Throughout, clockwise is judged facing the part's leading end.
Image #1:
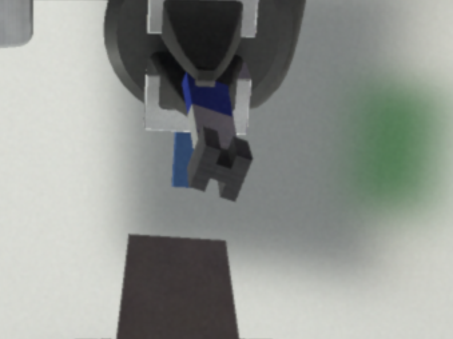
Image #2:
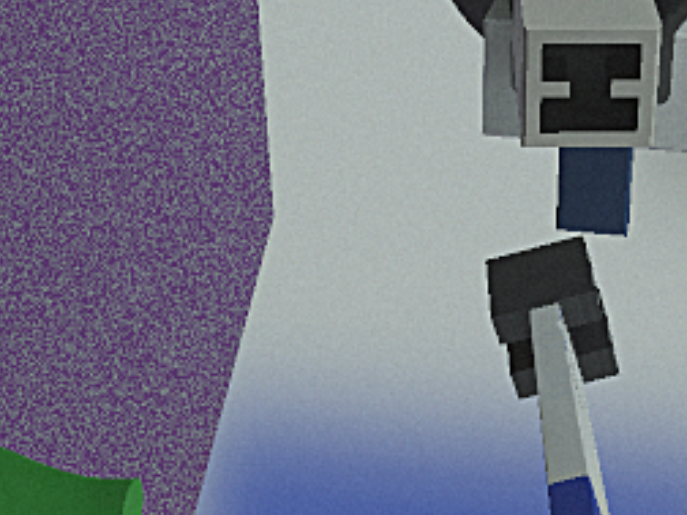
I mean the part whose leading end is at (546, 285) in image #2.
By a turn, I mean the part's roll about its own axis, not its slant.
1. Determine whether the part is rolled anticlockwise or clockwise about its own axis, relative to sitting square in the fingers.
Clockwise

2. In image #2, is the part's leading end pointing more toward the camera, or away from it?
Away

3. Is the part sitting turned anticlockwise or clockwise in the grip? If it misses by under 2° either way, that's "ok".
Clockwise
